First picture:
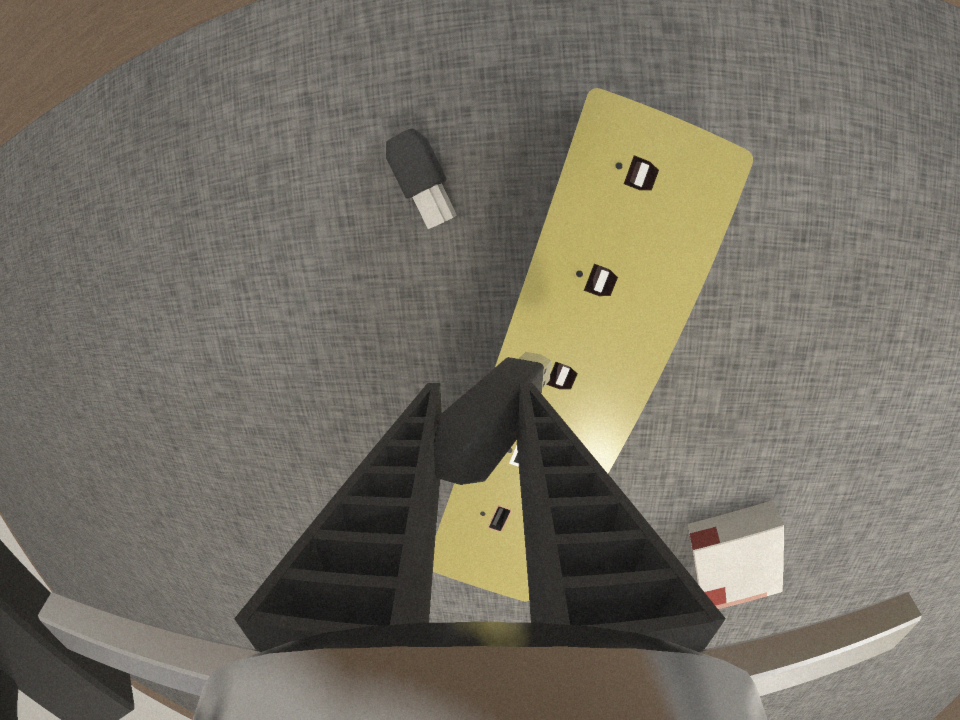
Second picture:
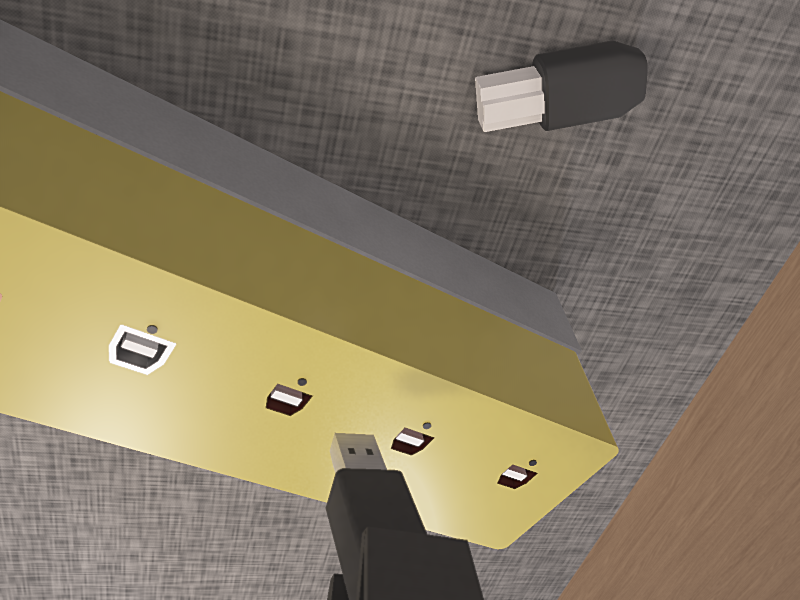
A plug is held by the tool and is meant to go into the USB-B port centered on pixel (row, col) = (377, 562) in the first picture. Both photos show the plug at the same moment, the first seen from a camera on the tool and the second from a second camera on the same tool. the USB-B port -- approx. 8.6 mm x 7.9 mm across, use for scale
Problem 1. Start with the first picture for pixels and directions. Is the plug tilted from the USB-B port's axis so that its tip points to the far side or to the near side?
far side
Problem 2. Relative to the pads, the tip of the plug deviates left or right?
right
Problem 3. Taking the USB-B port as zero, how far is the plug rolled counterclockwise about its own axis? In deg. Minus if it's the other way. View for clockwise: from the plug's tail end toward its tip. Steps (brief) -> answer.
Across its tip, its midline runs from (525, 365) to (550, 370)
Matched to the USB-B port, that would run from (525, 361) to (549, 373)
So it's rolled about 16° counterclockwise
Answer: 16
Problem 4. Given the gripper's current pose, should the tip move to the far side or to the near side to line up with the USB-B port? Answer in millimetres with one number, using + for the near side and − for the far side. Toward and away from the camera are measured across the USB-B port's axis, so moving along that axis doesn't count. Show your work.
The first picture: tip at (537, 367), USB-B port at (562, 377)
The second picture: tip at (349, 447), USB-B port at (286, 401)
Let g be the gap along the axis, d the offset away from the first picture's camera, and s the offset to the right in the first picture
s ≈ -7.5 mm
In the first picture it looks -2.1 mm out along the axis: 0.45 g + 0.89 d + 0.05 s = -2.1
In the second picture it looks 9.6 mm out along the axis: 0.73 g - 0.18 d + 0.65 s = 9.6
Solving: g = 17.2 mm, d = -10.6 mm
Answer: -10.6
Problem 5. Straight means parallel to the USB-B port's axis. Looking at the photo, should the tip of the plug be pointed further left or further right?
It should be pointed further left.
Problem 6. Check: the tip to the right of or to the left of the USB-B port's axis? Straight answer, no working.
left
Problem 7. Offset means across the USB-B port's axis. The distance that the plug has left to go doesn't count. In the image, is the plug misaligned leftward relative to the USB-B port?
Yes
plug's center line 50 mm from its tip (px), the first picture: (454, 457)
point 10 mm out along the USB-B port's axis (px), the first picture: (561, 392)
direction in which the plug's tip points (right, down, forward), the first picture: [0.40, -0.31, 0.86]
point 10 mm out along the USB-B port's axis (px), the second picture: (287, 437)
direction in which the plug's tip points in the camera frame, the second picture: [-0.27, -0.46, 0.85]
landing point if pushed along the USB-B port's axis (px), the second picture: (343, 384)
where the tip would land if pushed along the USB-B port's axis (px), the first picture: (542, 343)
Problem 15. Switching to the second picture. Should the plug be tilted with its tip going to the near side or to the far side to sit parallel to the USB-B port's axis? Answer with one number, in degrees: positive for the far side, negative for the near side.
-11
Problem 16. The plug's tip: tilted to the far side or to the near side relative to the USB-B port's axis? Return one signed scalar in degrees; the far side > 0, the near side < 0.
11
